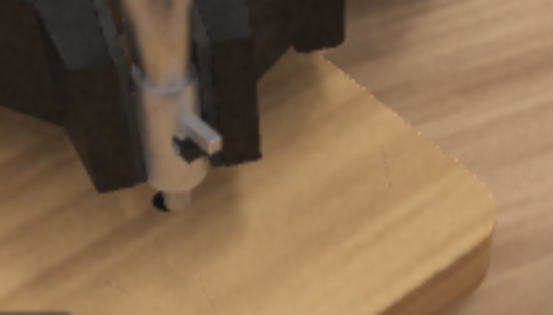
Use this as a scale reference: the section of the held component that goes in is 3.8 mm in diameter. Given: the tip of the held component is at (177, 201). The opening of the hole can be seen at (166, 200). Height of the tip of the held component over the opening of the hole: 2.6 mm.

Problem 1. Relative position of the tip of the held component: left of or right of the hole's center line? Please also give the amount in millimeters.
1.5 mm right
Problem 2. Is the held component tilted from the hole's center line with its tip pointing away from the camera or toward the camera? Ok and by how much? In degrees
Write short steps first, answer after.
Tip at (177, 201)
30 mm back along its center line: (158, 13)
If it were straight, that would be at (149, 18)
The difference has a component of 4.8 px away from the camera
At about 5.47 px/mm, that's 4.8 / 5.47 = 0.9 mm
Its top leans asin(0.9 / 30) = 2° that way, so its tip points toward the camera
=> 2° toward
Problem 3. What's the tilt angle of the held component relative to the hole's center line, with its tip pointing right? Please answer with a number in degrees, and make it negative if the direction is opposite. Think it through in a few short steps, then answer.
Tip at (177, 201)
30 mm back along its center line: (158, 13)
If it were straight, that would be at (149, 18)
The difference has a component of 9.7 px right
At about 8.35 px/mm, that's 9.7 / 8.35 = 1.2 mm
Its top leans asin(1.2 / 30) = 2° that way, so its tip points left
=> -2
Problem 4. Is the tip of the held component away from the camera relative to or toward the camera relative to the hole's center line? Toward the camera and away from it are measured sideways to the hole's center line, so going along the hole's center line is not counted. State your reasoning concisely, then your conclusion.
Tip at (177, 201), hole at (166, 200)
Gap along the axis ≈ 2.6 mm
Pushed straight in, it lands at (179, 214)
Its miss has a component of 16.0 px toward the camera
Scale that way ≈ 5.11 px/mm
Offset = 16.0 / 5.11 = 3.1 mm
=> toward
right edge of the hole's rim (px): (181, 198)
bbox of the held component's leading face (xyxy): [164, 192, 191, 211]
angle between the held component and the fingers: 89°
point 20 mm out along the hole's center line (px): (147, 87)
